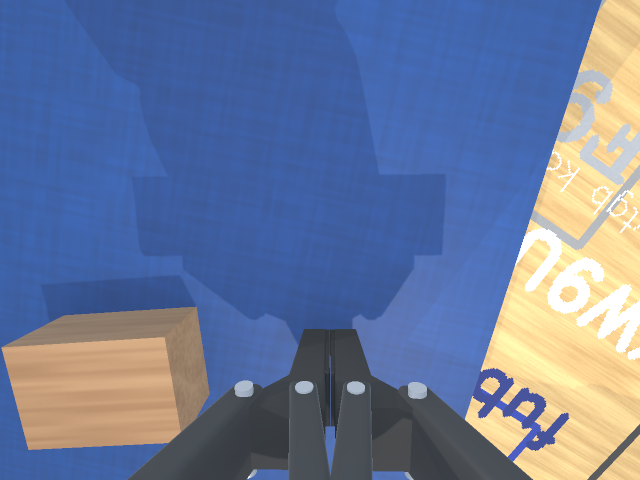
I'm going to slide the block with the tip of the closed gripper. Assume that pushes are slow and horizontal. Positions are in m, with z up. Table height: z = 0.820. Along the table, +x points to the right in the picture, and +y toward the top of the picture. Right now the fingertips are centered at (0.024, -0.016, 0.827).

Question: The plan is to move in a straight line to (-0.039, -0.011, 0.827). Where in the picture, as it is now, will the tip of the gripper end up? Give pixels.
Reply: (160, 337)

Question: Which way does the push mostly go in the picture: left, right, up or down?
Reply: left

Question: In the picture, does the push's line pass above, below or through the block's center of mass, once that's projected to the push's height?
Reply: Above it

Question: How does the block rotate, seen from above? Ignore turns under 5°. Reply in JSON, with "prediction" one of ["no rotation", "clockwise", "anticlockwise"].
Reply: {"prediction": "anticlockwise"}
